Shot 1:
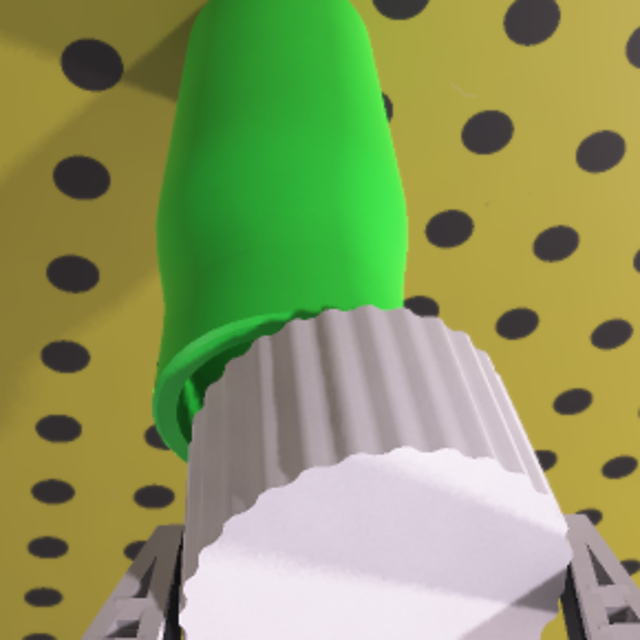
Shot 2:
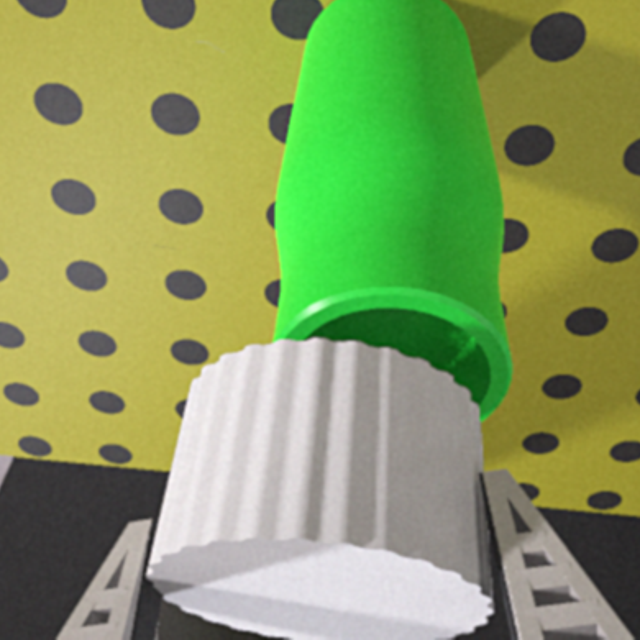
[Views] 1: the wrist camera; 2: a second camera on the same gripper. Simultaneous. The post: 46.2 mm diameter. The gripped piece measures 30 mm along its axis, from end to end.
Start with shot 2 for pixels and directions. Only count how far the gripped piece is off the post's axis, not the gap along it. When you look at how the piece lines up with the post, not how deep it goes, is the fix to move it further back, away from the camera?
No
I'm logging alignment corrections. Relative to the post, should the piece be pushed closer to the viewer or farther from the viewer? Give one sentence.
It should be pushed closer to the viewer.
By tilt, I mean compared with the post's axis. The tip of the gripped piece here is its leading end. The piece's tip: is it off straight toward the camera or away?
Toward, by 10°.
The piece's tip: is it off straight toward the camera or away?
Toward, by 10°.
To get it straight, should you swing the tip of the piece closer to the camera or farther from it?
farther
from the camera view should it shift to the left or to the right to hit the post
to the right
